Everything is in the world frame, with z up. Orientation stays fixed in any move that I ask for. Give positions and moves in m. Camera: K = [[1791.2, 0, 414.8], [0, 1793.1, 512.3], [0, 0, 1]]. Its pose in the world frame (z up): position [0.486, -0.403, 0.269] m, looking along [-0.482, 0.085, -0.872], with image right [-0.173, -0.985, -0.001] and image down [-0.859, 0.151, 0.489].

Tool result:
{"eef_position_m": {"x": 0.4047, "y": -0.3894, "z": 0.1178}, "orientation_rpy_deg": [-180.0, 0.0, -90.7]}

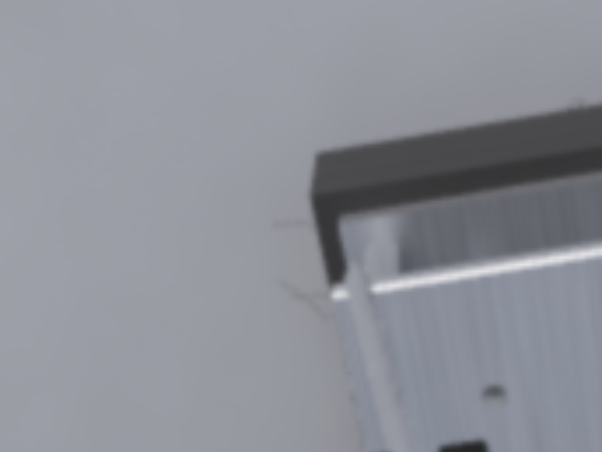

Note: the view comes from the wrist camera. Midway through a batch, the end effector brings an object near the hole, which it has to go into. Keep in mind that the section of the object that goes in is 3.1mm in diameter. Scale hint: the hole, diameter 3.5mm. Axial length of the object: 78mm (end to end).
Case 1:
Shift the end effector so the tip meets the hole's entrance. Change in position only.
{"x": -0.0255, "y": -0.0143, "z": -0.0094}
